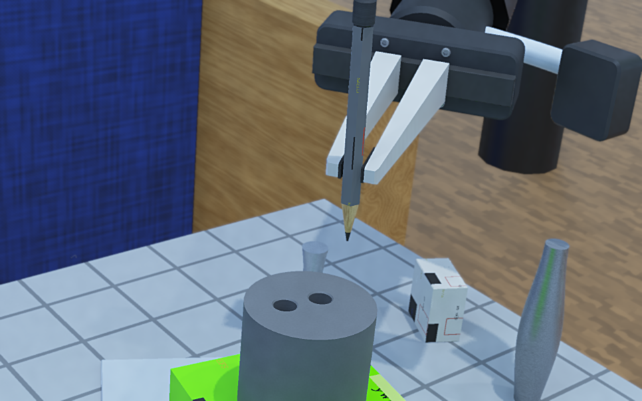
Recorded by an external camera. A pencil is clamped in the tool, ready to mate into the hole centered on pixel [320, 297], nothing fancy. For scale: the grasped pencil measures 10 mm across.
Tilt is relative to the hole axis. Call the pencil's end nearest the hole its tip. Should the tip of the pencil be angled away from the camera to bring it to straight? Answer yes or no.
no
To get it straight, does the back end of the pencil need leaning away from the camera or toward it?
Away from the camera
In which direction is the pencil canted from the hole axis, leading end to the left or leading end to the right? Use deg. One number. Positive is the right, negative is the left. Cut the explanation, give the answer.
2
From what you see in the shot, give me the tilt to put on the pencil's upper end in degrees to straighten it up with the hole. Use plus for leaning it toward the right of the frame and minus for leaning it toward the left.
2°
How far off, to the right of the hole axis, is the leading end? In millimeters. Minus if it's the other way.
10
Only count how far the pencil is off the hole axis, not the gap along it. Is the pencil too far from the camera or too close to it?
Too far from the camera, by 40 mm.
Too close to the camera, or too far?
Too far.
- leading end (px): (347, 240)
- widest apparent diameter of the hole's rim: 23 px
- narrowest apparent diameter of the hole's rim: 12 px
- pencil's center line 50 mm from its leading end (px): (354, 146)
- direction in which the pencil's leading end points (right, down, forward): [-0.05, 0.87, 0.49]
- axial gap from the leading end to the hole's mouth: 9 mm
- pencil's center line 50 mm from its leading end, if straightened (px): (358, 143)
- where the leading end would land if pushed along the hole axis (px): (345, 258)
